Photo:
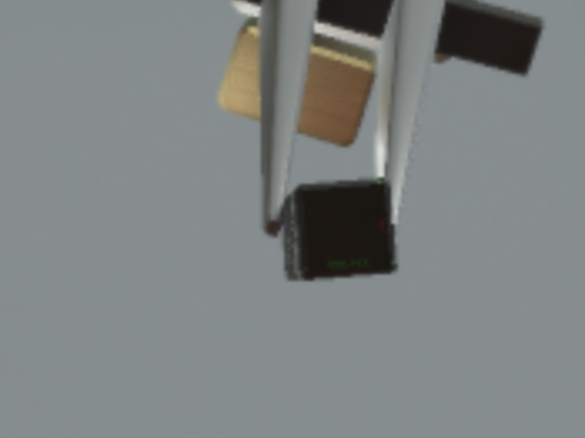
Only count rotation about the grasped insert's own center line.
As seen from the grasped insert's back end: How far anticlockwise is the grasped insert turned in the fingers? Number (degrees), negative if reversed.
-19.1
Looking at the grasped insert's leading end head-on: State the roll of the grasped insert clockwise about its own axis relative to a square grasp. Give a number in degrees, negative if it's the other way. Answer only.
-19.1
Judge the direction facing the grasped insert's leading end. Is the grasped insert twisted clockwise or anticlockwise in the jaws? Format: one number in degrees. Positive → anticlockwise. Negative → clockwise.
+19.1
